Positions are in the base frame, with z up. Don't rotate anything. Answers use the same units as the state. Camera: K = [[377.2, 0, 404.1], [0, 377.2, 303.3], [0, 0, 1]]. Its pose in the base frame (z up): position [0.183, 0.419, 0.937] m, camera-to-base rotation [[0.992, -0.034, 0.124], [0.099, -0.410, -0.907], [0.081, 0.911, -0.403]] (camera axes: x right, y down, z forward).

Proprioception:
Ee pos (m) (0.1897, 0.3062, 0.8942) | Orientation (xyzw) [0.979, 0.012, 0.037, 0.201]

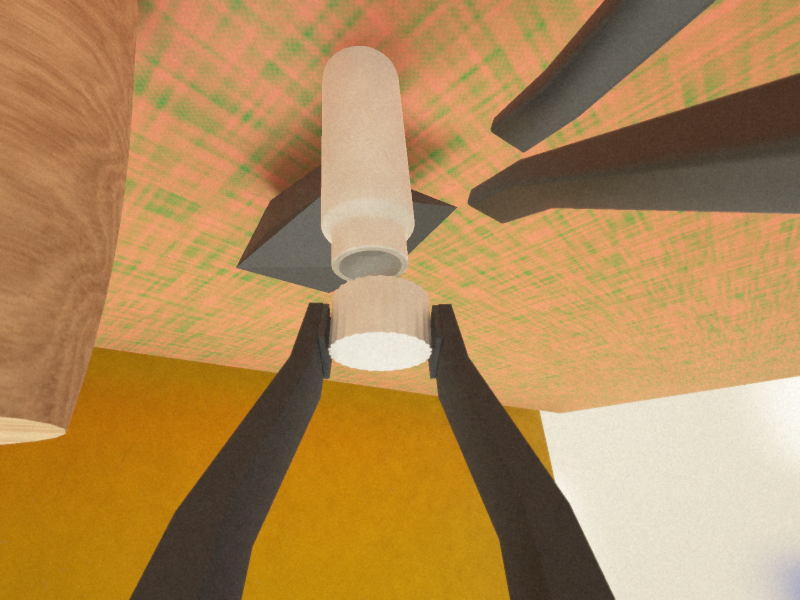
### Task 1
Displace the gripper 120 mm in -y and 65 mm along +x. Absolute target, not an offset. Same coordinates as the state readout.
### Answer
(0.2547, 0.1862, 0.8942)

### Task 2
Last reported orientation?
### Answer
[0.979, 0.012, 0.037, 0.201]

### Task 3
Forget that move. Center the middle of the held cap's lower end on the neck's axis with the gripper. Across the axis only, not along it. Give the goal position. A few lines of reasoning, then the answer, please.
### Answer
Now at (0.1897, 0.3062, 0.8942)
Move by (-0.0031, 0.0047, 0.0000)
x: 0.1897 - 0.0031 = 0.1866
y: 0.3062 + 0.0047 = 0.3109
z: 0.8942 + 0.0000 = 0.8942
So: (0.1866, 0.3109, 0.8942)
